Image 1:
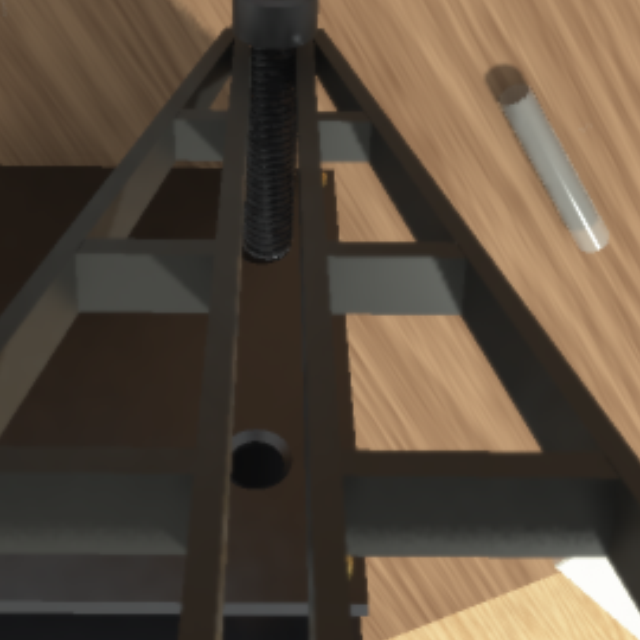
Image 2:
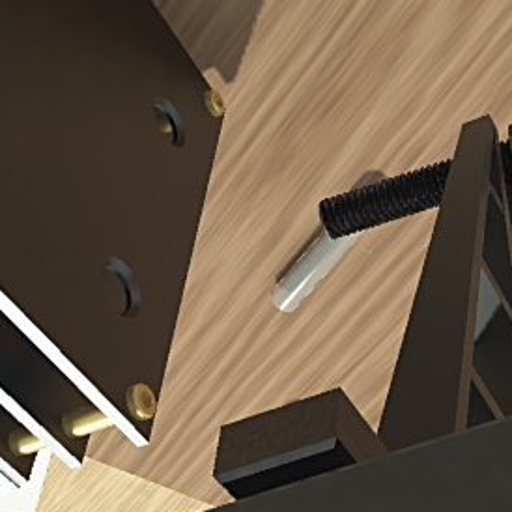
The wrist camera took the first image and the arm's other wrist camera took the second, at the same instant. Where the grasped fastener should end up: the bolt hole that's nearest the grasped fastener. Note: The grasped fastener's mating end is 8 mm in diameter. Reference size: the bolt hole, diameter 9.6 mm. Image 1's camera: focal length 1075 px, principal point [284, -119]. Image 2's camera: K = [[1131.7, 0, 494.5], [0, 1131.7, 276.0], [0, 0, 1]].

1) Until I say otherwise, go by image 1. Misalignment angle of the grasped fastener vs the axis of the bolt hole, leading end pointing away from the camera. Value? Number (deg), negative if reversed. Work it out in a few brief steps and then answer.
Leading end at [267, 243]
30 mm back along its center line: [272, 76]
If it were straight, that would be at [269, 73]
The difference has a component of 3.4 px towards the camera
At about 3.32 px/mm, that's 3.4 / 3.32 = 1.0 mm
Its tail end leans asin(1.0 / 30) = 2° that way, so its leading end points away from the camera
Answer: 2
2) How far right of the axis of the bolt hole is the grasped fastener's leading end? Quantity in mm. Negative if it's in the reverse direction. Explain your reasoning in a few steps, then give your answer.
Leading end at [267, 243], bolt hole at [255, 458]
Gap along the axis ≈ 43.7 mm
Pushed straight in, it lands at [264, 459]
Its miss has a component of 8.7 px right
Scale that way ≈ 5.89 px/mm
Offset = 8.7 / 5.89 = 1.5 mm
Answer: 1.5
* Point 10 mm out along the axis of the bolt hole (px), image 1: [256, 412]
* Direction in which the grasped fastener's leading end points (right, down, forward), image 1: [-0.03, 0.94, 0.35]
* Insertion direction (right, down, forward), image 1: [-0.02, 0.95, 0.32]
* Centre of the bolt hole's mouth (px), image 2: [121, 287]
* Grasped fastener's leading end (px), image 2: [327, 220]
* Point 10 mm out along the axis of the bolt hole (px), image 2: [166, 271]
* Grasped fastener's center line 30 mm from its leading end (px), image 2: [477, 171]
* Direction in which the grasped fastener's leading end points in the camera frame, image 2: [-0.93, 0.28, 0.23]
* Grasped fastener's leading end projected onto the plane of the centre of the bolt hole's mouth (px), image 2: [125, 293]
